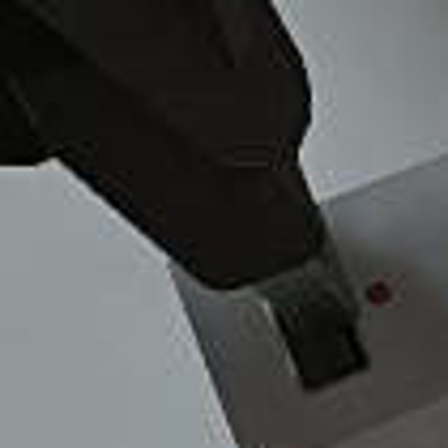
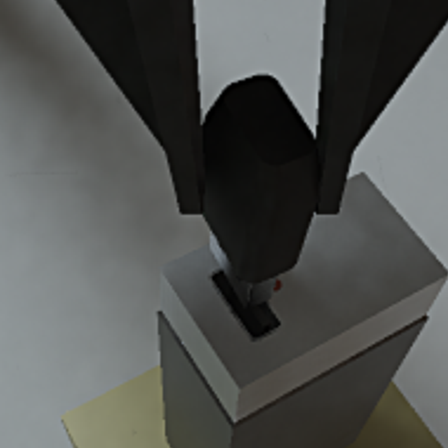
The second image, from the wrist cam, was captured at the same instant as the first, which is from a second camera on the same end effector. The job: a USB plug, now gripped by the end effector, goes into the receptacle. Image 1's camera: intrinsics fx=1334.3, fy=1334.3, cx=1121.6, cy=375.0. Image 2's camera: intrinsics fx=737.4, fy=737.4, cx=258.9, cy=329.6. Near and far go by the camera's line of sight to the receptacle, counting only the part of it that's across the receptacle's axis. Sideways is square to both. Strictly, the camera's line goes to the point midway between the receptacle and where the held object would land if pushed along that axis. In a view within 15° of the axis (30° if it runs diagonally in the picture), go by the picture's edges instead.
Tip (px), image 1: [313, 270]
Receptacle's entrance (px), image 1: [313, 321]
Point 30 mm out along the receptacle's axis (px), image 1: [100, 80]
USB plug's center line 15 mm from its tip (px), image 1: [222, 176]
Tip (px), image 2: [239, 272]
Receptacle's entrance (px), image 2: [245, 300]
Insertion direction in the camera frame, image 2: [-0.09, 0.47, 0.88]
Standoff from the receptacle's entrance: 0.7 mm
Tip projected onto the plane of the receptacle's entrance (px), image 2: [239, 274]
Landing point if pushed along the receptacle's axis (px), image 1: [317, 275]

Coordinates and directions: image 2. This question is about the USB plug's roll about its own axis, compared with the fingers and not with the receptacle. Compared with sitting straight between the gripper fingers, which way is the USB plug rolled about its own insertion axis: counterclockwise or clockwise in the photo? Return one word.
counterclockwise

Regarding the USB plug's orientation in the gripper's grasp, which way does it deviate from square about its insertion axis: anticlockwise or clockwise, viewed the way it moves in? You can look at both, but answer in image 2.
Anticlockwise

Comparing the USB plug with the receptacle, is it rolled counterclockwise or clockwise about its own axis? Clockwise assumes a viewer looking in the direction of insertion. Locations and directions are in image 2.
Clockwise

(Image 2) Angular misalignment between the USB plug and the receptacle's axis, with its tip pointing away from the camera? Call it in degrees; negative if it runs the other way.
4.9

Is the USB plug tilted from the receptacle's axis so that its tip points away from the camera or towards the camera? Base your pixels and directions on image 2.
Away

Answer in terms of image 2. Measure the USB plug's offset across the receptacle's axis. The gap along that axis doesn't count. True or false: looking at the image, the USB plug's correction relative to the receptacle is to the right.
True

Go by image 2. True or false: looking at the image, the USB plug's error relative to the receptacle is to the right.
False

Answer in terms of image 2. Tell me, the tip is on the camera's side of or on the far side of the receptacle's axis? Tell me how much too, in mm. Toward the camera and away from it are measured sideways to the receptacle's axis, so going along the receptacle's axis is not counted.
4.4 mm to the far side

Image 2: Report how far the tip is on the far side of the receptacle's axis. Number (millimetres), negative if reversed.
4.4

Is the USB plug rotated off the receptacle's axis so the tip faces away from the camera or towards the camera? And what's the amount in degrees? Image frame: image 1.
4.5 deg away

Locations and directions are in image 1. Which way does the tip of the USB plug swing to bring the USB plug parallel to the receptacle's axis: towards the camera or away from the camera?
Towards
